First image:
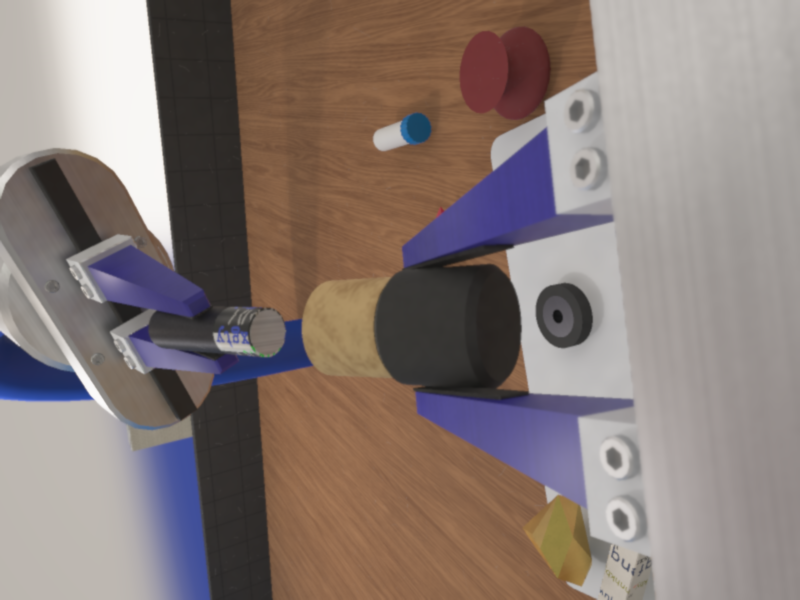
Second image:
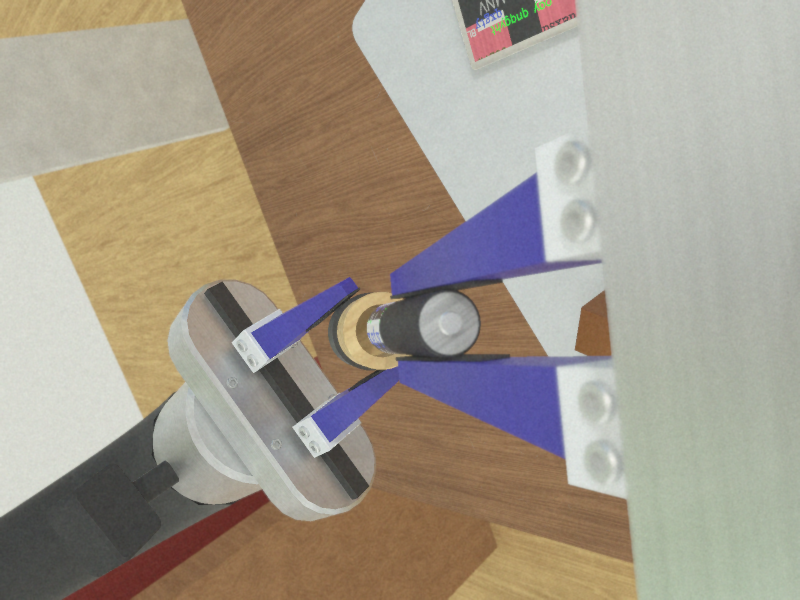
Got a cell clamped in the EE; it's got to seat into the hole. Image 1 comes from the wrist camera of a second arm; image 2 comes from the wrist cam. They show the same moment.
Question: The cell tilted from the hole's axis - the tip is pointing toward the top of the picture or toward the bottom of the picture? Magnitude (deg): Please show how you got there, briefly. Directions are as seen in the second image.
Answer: Tip at [391, 328]
50 mm back along its center line: [449, 323]
If it were straight, that would be at [433, 324]
The difference has a component of 1.4 px toward the top of the picture
At about 4.85 px/mm, that's 1.4 / 4.85 = 0.3 mm
Its rear end leans asin(0.3 / 50) = 0° that way
Final answer: 0 degrees

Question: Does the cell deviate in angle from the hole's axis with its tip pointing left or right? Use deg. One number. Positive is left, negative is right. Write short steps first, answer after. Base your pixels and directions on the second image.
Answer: Tip at [391, 328]
50 mm back along its center line: [449, 323]
If it were straight, that would be at [433, 324]
The difference has a component of 16.2 px right
At about 4.71 px/mm, that's 16.2 / 4.71 = 3.4 mm
Its rear end leans asin(3.4 / 50) = 4° that way, so its tip points left
Final answer: +4

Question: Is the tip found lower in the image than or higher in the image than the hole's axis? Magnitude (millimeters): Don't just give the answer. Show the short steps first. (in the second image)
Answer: Tip at [391, 328], hole at [382, 330]
Gap along the axis ≈ 23.3 mm
Pushed straight in, it lands at [378, 329]
Its miss has a component of 1.2 px toward the top of the picture
Scale that way ≈ 3.11 px/mm
Offset = 1.2 / 3.11 = 0.4 mm
Final answer: 0.4 mm higher

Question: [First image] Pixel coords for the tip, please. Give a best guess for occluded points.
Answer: [268, 332]

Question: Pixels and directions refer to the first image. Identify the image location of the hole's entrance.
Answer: [333, 327]

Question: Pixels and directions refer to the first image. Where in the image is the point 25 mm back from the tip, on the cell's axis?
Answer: [213, 329]

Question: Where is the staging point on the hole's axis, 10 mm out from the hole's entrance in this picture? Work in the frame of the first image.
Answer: [304, 328]

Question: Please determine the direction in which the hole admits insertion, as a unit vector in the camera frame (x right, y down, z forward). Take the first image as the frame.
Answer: [0.84, -0.03, -0.55]

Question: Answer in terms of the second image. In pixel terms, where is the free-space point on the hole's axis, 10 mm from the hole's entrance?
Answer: [387, 330]

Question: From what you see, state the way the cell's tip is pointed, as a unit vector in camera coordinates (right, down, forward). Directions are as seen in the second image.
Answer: [-0.25, 0.06, 0.96]

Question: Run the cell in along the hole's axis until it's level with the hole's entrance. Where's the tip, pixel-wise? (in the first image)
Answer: [331, 331]

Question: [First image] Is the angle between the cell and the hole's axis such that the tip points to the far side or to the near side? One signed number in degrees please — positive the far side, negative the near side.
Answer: -3

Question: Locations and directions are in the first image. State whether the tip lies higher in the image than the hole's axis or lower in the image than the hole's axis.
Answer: Lower
